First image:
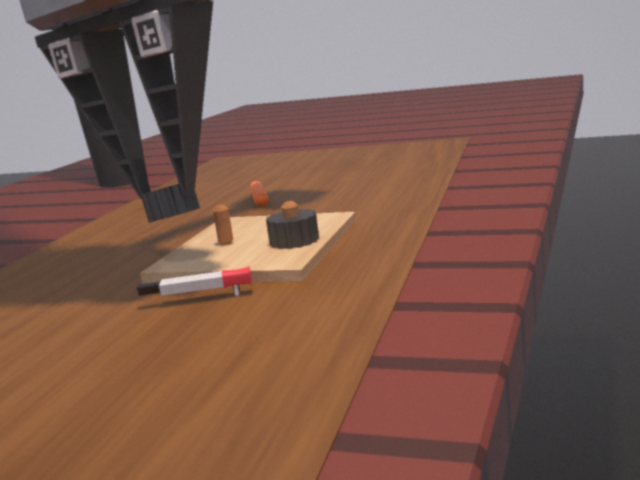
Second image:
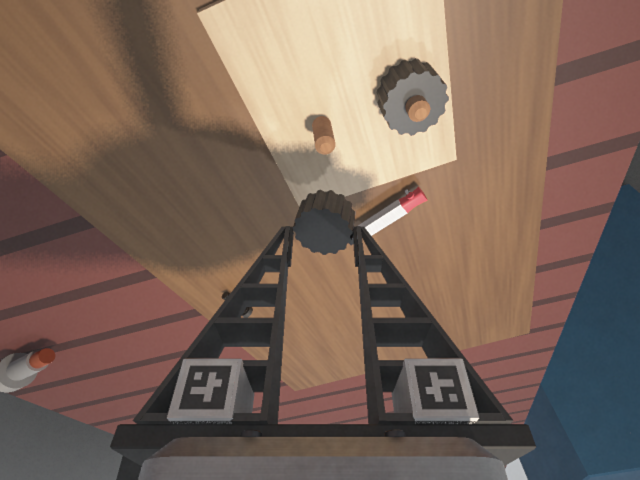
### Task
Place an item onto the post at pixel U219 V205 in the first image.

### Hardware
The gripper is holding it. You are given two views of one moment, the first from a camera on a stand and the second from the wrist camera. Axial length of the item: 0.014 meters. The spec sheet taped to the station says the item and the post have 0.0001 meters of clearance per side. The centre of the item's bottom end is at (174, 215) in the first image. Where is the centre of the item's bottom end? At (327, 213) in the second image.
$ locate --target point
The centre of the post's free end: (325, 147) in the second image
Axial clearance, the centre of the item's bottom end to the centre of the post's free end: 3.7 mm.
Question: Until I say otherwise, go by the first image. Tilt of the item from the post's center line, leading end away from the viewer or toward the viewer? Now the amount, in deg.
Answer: 13.3° toward
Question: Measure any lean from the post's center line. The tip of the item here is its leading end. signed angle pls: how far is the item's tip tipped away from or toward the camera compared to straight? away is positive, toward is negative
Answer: -13.3°
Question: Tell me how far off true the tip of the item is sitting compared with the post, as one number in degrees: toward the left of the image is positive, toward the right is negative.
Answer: -6.7°
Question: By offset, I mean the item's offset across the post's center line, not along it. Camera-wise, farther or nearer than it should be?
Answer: Nearer
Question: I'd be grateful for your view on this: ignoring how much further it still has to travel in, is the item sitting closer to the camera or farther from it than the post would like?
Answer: closer
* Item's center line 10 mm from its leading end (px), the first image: (169, 196)
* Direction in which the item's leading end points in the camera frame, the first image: [0.28, 0.96, 0.07]
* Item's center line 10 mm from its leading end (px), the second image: (323, 226)
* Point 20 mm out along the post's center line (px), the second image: (330, 176)
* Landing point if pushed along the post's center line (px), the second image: (326, 208)
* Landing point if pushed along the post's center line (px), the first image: (176, 222)
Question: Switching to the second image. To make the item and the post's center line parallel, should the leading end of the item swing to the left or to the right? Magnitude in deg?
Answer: 13.6° left
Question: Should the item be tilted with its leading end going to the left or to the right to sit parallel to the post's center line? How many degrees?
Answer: 13.6° left
